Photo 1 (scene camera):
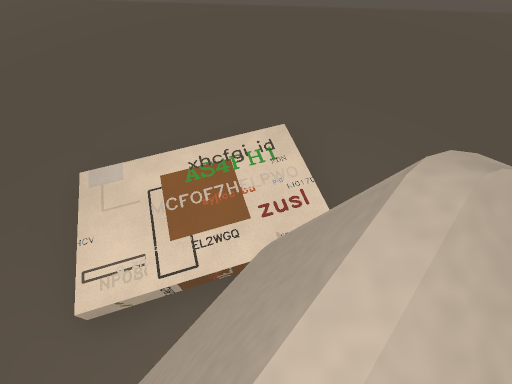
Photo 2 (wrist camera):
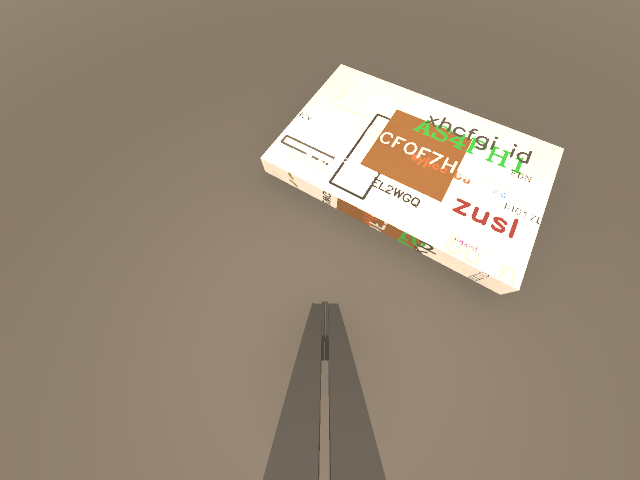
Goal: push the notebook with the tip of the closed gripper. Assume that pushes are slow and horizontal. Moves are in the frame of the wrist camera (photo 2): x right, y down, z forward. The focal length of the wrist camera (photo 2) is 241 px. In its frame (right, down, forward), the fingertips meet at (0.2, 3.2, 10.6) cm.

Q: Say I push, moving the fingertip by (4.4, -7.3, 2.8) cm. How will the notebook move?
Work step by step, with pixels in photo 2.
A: The push goes from (325, 312) to (403, 165).
In photo 2, it goes mostly up.
The center of mass is at (407, 160).
The push's line passes through the center of mass.
Pushing up, through the center of mass, slides it with almost no turn.
Answer: It slides along with almost no turn.

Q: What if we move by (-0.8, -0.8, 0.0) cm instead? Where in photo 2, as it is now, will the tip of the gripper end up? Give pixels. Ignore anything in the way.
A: (305, 294)

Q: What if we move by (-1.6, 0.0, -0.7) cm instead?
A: (285, 318)

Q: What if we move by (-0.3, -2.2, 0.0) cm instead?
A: (319, 263)

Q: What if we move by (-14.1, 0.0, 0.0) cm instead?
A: (2, 312)
